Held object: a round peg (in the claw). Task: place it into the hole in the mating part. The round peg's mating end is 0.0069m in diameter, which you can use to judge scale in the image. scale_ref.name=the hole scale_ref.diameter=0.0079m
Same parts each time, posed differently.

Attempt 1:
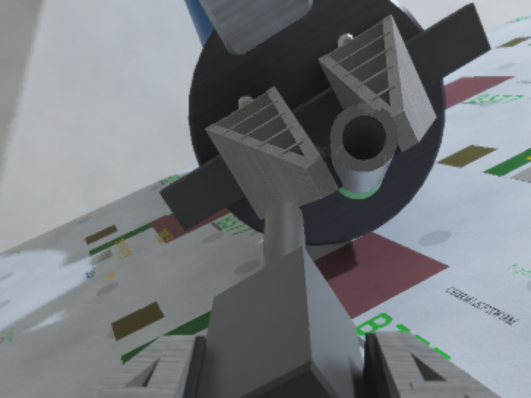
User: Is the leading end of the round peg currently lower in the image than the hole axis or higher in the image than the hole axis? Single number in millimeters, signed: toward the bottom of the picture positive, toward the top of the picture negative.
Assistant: 14.6
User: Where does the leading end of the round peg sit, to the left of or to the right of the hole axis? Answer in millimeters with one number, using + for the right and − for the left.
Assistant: -14.4
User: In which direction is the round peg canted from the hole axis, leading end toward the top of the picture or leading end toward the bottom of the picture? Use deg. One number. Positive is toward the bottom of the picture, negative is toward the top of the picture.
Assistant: -26.1
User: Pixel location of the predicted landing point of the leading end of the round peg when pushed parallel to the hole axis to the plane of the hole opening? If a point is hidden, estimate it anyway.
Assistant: [284, 219]

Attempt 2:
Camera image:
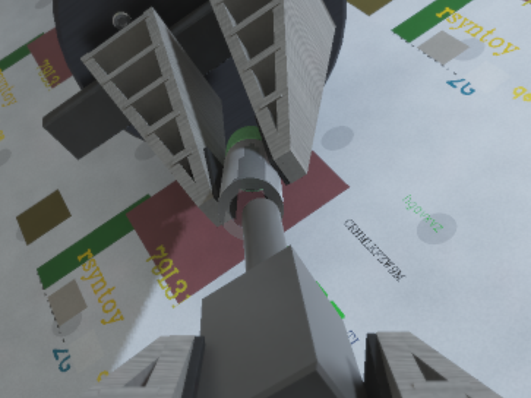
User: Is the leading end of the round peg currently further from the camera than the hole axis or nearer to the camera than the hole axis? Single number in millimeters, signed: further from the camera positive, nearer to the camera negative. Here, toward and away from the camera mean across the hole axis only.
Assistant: -0.3
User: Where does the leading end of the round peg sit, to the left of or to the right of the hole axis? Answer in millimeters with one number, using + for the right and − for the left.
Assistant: 1.8
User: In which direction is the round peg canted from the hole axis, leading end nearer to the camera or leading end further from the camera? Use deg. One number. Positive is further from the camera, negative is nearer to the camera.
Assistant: -0.3
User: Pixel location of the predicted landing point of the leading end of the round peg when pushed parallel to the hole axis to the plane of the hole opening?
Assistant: [260, 208]

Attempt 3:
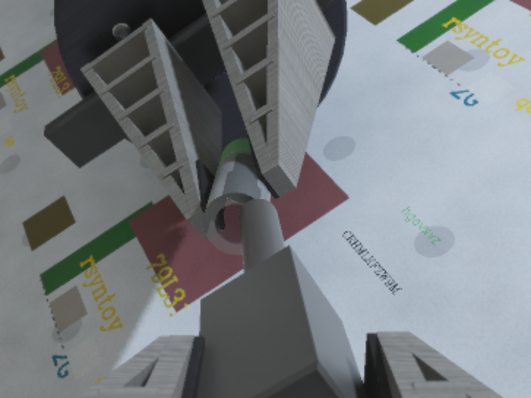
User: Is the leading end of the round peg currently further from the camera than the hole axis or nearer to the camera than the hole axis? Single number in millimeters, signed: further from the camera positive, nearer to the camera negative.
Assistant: -3.0
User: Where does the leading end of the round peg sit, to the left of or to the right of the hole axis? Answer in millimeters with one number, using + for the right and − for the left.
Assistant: 3.9
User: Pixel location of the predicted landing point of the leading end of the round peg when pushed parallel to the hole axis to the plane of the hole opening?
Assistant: [258, 212]

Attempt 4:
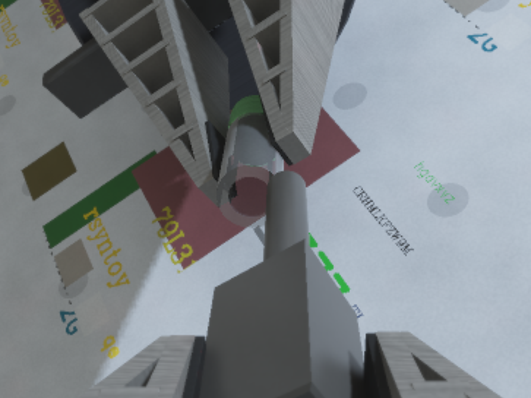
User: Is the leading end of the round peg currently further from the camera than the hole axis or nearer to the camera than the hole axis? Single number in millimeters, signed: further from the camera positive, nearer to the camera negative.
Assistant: -2.7
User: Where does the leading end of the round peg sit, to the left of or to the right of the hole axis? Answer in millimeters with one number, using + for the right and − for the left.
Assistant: 6.4
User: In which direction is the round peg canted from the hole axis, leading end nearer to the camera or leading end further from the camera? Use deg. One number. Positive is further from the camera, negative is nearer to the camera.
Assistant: -0.4
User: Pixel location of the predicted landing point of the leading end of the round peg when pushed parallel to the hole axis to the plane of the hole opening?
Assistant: [286, 185]

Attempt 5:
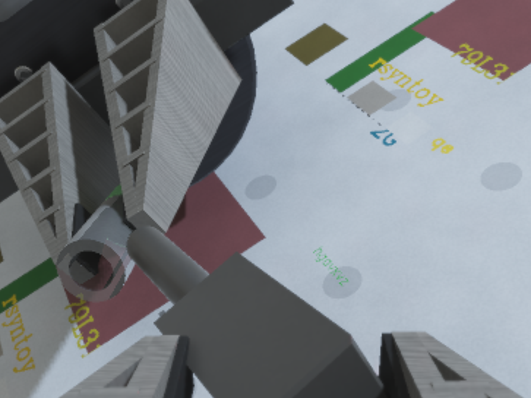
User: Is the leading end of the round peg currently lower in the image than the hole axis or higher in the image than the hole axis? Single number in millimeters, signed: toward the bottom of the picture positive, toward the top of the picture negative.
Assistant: -5.5
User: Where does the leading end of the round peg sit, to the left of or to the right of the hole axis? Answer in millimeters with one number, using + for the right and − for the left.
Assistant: 10.9
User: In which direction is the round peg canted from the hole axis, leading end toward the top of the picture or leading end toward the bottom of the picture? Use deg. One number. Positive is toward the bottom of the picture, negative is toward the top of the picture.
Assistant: 0.7
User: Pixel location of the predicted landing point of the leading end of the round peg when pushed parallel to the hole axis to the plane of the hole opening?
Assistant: [147, 241]

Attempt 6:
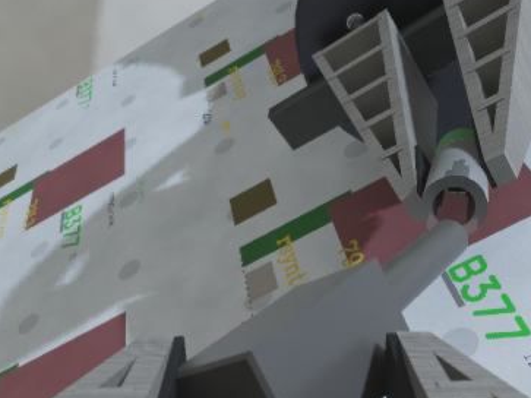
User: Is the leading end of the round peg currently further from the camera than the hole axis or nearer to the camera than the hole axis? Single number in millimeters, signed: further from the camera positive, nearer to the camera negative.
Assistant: 1.7
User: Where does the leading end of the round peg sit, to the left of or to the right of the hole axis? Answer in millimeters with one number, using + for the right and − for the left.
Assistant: 0.0
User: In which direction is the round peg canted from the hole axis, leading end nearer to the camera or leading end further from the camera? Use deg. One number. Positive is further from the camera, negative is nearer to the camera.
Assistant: 0.3
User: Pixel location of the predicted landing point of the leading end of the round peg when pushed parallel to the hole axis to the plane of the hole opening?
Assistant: [452, 216]

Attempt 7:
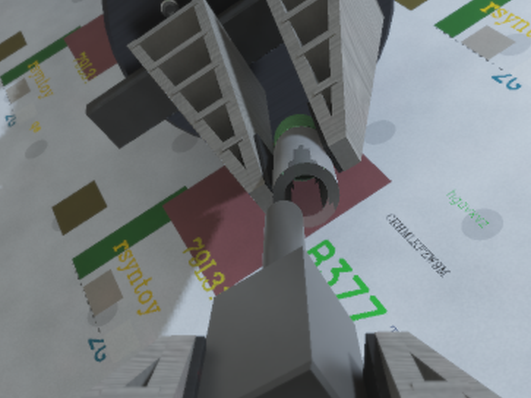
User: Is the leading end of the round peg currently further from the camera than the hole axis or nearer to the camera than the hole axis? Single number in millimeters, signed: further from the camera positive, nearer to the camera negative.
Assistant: 3.2
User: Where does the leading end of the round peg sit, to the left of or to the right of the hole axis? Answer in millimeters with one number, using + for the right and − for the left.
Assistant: -4.3
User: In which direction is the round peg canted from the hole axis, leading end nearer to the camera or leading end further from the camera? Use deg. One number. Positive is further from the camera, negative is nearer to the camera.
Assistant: 0.0
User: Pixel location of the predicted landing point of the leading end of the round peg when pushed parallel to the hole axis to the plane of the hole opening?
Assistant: [283, 214]

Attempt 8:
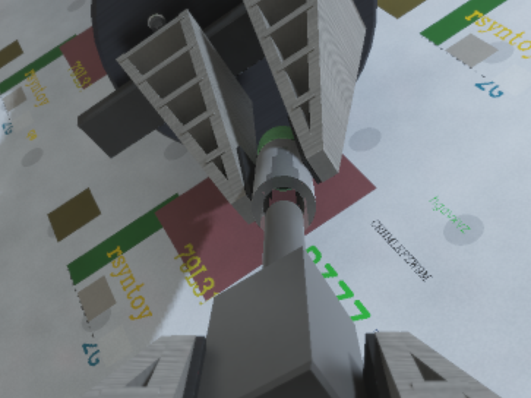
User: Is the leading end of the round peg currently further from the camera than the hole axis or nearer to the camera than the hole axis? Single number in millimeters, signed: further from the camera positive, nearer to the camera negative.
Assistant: 0.0
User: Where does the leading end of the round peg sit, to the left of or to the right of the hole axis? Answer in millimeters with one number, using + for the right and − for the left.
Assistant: 0.0
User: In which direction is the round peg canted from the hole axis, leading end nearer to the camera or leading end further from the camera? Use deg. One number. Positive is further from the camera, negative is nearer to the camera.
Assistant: 0.0
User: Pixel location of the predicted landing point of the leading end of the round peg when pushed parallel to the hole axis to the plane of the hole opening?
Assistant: [283, 207]
